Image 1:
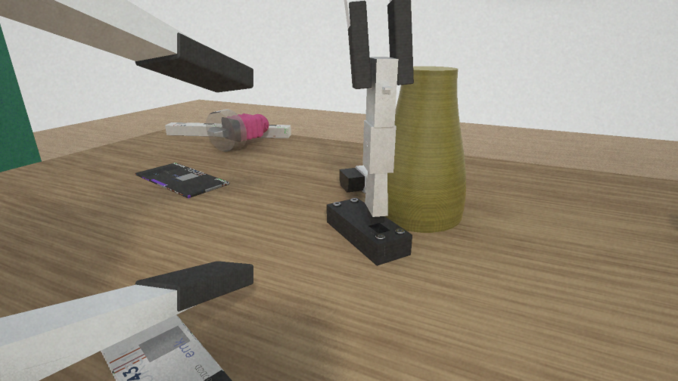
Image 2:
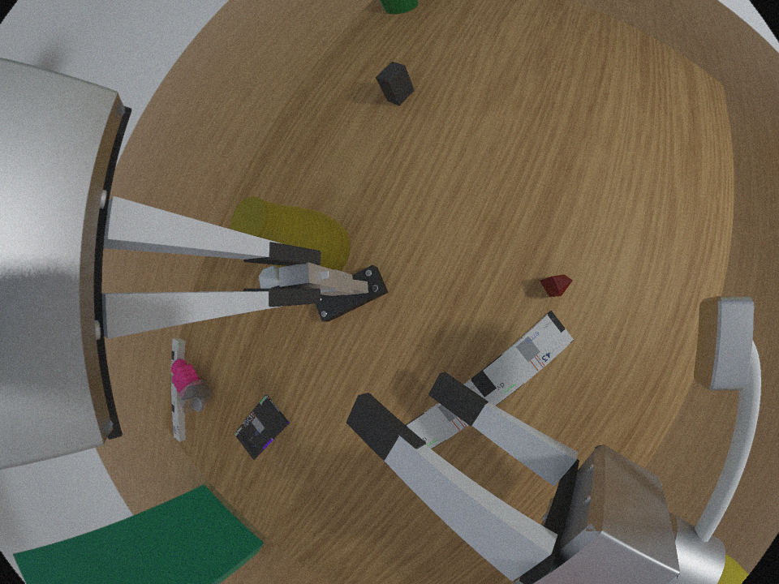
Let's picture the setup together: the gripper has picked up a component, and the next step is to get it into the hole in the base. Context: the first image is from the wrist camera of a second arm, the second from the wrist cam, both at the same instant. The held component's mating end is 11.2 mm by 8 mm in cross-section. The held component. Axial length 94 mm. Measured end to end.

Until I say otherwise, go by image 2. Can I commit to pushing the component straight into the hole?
Not yet. Roll the component 19.5° counterclockwise, as seen from its back end. Move the component 2.4 mm up in the image and 2.2 mm away from the camera. Then slide it straight in.

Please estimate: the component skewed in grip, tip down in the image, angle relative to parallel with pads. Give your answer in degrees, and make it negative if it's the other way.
5.1

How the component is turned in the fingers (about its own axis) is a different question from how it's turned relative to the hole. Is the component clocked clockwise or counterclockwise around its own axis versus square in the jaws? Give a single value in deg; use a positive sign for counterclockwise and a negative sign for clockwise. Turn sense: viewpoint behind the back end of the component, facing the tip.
6.3
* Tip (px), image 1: (375,219)
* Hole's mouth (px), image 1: (379,228)
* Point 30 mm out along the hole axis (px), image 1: (381,183)
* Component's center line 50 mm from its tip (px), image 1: (378,140)
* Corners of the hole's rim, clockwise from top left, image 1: (368,225), (379,222), (390,230), (378,233)
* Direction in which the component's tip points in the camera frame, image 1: [0.00, 0.93, 0.38]
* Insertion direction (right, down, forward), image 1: [0.00, 0.93, 0.38]
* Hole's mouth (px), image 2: (361,286)
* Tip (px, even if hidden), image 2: (359,289)
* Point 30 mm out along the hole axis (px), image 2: (346,283)
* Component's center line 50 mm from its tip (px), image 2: (331,283)
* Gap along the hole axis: 7.0 mm
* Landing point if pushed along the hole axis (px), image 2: (362,289)
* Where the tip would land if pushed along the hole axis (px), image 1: (375,229)
